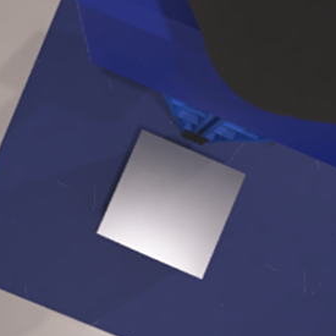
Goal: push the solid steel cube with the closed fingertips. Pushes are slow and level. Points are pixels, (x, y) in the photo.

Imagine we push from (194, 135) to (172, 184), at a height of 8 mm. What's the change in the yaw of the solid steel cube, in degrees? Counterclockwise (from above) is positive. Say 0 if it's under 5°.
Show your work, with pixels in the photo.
In the photo, it goes mostly down.
The center of mass is at (166, 204).
The push's line passes through the center of mass.
Pushing down, through the center of mass, slides it with almost no turn.
Answer: 0
